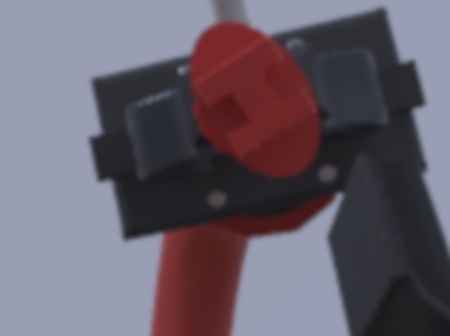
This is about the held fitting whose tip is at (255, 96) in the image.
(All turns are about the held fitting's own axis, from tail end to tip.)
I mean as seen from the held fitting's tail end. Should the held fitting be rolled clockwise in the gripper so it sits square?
No
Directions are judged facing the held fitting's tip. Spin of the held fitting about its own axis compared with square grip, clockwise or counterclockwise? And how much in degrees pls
Counterclockwise, 20°
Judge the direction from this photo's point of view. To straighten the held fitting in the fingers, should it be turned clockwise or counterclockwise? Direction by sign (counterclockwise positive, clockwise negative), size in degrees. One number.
-20
